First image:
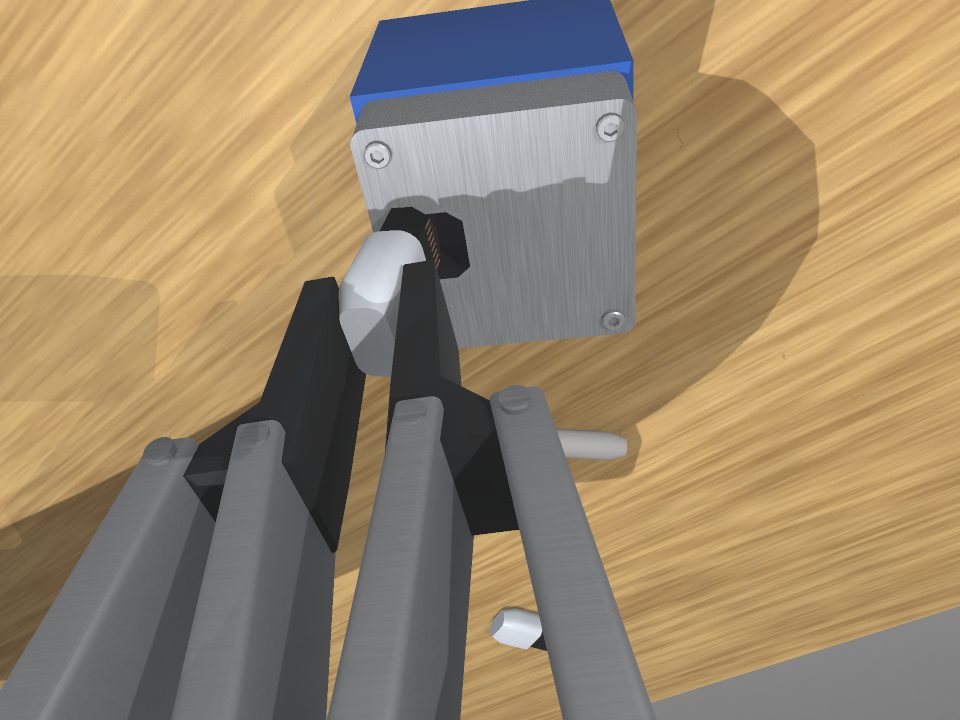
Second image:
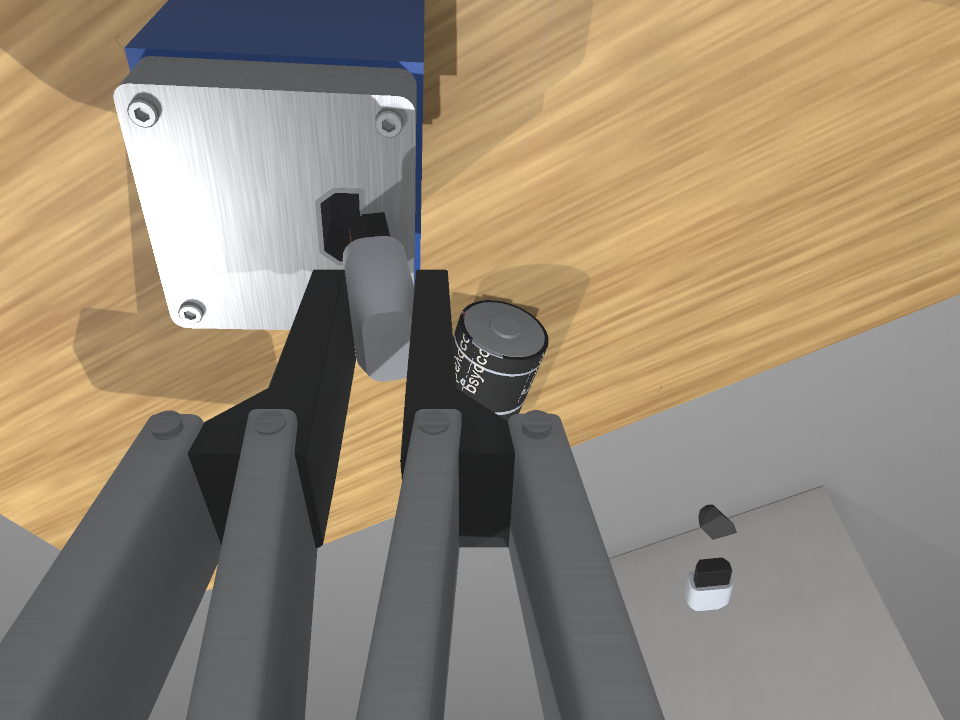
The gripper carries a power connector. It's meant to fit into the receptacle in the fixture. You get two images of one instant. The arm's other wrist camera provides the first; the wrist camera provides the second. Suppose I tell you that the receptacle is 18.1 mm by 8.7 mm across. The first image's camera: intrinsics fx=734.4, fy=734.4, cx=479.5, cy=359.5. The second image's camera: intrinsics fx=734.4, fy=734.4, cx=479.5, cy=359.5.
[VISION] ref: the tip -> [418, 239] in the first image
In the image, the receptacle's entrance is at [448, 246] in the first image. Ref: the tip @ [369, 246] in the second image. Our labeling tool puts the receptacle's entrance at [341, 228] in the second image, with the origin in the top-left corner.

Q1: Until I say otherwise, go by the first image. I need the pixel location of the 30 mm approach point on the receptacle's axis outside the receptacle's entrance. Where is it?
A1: [440, 326]
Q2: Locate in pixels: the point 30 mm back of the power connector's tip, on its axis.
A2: [381, 321]
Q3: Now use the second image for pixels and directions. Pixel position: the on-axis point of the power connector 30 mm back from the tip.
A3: [385, 326]
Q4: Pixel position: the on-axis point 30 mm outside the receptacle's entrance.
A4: [328, 307]
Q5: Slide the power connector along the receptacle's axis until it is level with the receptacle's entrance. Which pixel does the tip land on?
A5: [369, 242]
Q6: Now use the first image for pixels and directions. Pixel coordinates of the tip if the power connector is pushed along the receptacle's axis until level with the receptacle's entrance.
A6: [418, 235]
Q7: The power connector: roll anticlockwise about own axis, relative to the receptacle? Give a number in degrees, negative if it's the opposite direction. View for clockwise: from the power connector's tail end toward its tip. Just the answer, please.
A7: 3
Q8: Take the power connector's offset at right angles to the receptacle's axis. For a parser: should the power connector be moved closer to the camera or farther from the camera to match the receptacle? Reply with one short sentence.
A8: It should be moved farther from the camera.
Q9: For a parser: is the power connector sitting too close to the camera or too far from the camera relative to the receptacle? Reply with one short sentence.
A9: It is too close to the camera.
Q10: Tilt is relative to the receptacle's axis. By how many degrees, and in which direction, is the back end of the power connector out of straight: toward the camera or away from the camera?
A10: 3°, away from the camera
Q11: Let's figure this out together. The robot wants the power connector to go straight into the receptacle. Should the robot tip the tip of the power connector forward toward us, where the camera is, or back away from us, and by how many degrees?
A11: Back away from us, 3 degrees.
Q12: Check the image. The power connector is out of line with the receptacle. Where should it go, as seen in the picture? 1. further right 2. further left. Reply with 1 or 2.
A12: 1
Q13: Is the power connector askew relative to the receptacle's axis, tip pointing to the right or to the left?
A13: right
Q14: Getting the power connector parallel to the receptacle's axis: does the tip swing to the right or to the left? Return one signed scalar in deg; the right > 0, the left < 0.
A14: -9
